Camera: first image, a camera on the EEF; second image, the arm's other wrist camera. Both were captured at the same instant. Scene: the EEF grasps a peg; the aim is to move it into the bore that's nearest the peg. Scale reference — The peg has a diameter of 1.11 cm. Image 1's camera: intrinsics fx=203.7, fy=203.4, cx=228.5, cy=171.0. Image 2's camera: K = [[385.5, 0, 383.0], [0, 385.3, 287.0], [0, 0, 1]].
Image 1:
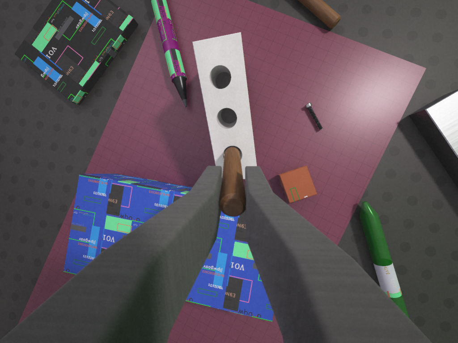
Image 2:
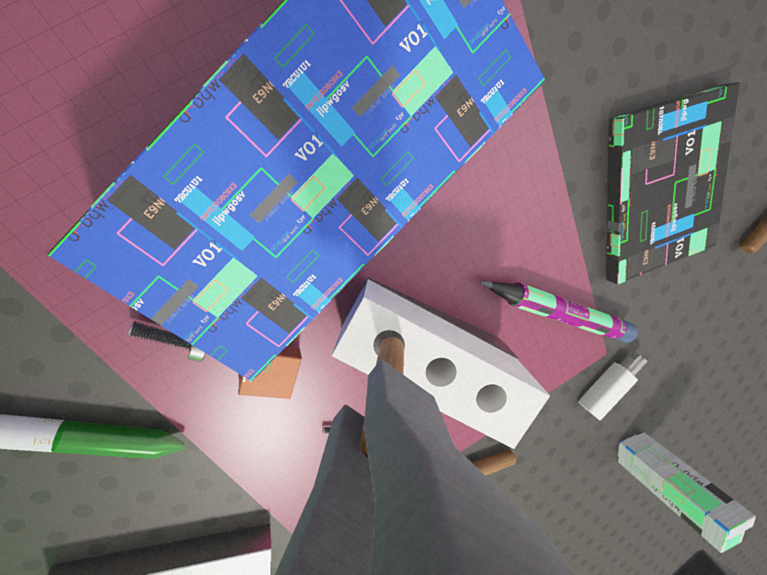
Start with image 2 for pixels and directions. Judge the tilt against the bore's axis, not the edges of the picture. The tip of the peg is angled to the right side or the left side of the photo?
It is angled to the right side.
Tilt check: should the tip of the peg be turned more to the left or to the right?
left
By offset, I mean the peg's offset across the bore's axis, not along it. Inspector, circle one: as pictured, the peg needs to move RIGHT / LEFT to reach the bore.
Left
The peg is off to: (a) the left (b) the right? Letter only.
b
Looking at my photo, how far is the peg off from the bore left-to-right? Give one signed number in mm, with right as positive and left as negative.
+1.2 mm
